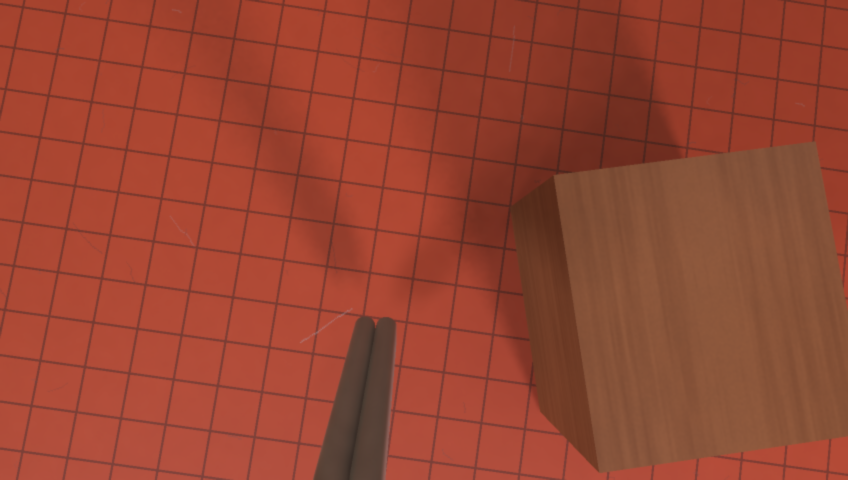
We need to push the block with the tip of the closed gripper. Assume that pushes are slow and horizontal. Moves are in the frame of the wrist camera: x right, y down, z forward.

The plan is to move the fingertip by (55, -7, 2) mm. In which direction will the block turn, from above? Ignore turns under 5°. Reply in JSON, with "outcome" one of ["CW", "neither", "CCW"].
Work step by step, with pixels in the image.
The push goes from (376, 332) to (562, 307).
In the image, it goes mostly right.
The center of mass is at (655, 298). Projected to the push's height, it's at (633, 296).
The push's line passes through the center of mass.
Pushing right, through the center of mass, slides it with almost no turn.
Answer: {"outcome": "neither"}
